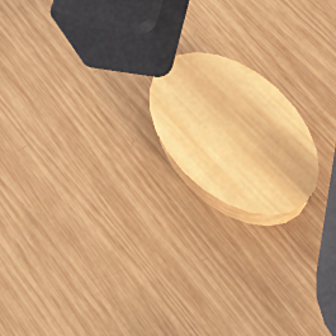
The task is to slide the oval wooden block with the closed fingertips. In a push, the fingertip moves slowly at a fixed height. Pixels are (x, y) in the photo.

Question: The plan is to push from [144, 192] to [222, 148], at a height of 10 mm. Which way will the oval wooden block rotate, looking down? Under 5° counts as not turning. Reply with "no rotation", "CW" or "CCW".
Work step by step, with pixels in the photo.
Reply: In the photo, it goes mostly right.
The center of mass is at [231, 138].
The push's line passes through the center of mass.
Pushing right, through the center of mass, slides it with almost no turn.
Answer: no rotation
